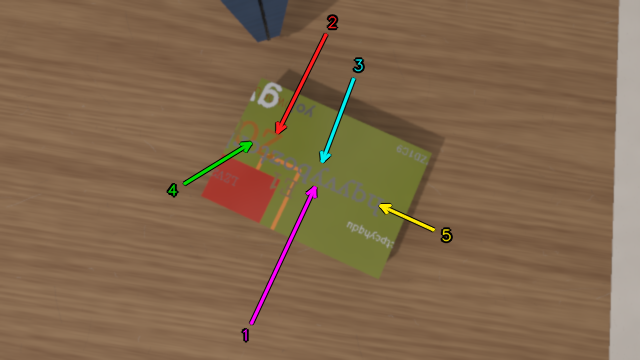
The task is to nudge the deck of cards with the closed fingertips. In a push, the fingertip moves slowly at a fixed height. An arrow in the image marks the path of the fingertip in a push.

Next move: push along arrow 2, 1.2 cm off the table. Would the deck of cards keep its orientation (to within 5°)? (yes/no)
no
